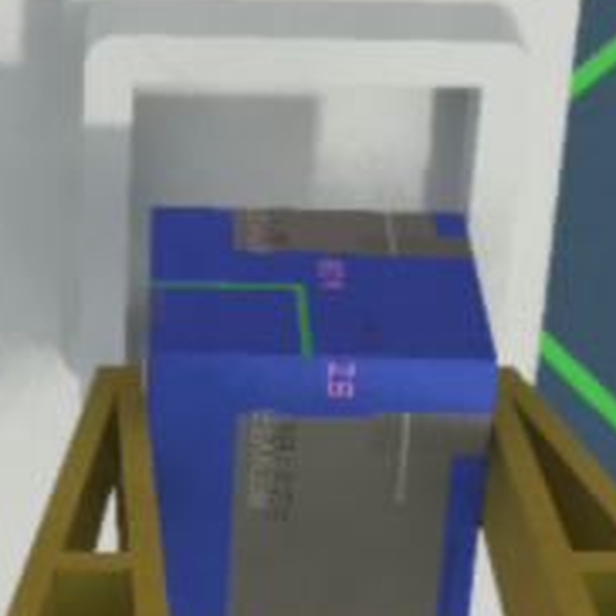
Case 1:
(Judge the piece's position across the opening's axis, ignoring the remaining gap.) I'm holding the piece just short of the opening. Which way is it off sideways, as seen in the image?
Left.
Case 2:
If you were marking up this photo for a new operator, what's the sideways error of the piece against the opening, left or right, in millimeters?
Left, 0.8 mm
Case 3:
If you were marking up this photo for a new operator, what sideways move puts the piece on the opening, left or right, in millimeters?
Right, 0.8 mm
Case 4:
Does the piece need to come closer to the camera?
Yes.
